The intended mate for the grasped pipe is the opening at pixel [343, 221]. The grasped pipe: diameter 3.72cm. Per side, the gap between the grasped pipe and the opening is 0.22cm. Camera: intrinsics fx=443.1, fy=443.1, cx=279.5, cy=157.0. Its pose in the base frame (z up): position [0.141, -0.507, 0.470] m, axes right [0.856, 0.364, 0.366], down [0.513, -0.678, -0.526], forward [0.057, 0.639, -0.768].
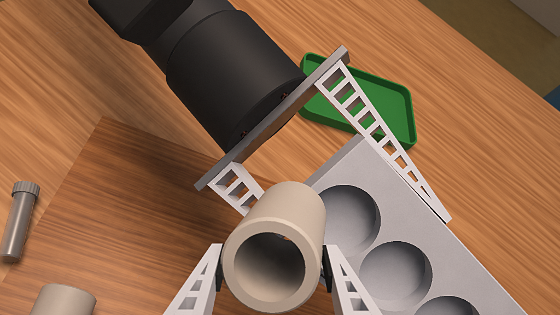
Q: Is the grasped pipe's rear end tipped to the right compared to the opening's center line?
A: No
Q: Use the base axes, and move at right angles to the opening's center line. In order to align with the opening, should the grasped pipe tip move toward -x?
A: No
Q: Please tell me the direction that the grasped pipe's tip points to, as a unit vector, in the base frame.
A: [0.10, 0.76, -0.64]
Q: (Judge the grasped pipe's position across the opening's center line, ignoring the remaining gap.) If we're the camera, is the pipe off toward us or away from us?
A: toward us
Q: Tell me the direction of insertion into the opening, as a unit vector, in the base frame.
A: [0.00, 0.73, -0.68]
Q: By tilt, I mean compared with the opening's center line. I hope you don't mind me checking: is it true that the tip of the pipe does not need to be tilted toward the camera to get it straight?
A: No
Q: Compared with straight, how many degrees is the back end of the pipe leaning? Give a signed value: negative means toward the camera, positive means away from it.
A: -2°
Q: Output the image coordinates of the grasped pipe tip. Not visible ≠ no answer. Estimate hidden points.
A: (290, 215)
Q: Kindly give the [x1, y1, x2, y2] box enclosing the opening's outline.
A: [306, 184, 380, 257]
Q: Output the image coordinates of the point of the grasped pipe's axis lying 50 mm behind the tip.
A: (277, 247)
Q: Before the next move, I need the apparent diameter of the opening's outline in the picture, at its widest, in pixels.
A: 75 px
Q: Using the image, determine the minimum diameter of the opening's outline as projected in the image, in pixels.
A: 72 px
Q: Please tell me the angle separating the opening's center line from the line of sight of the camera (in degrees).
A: 17°
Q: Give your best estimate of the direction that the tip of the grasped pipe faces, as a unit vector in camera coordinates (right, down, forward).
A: [0.13, -0.13, 0.98]
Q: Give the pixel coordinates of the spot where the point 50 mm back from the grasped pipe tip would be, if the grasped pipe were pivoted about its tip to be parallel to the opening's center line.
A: (291, 248)
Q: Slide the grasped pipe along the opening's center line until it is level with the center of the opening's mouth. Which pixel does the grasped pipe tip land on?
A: (290, 209)
